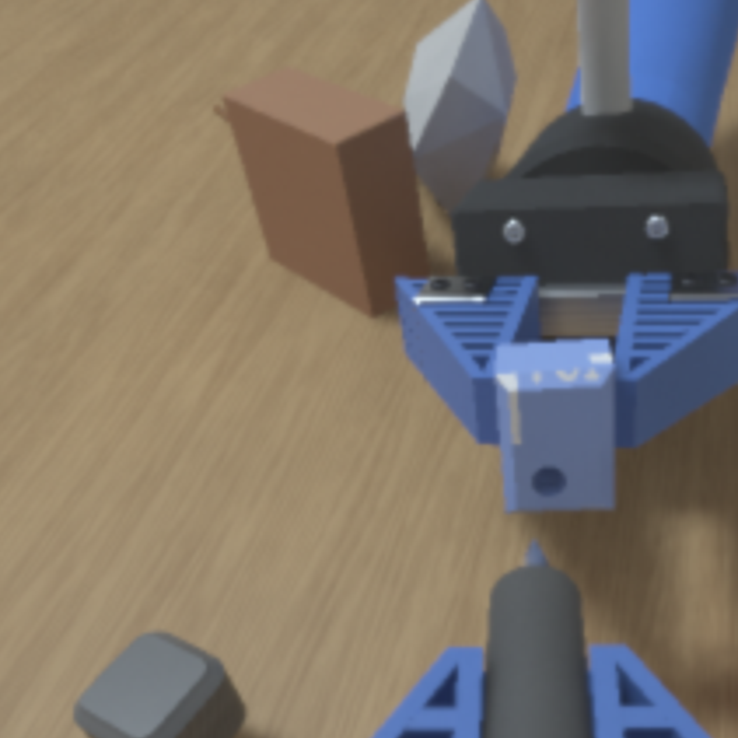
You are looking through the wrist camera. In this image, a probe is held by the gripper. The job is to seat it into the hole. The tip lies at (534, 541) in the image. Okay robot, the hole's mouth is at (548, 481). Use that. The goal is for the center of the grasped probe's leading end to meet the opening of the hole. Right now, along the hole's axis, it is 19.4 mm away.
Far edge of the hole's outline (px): (549, 496)
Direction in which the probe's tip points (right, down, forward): [0.04, -0.56, 0.83]
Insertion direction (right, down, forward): [0.04, -0.56, 0.83]
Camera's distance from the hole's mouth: 16.6 cm
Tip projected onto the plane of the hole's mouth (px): (532, 484)
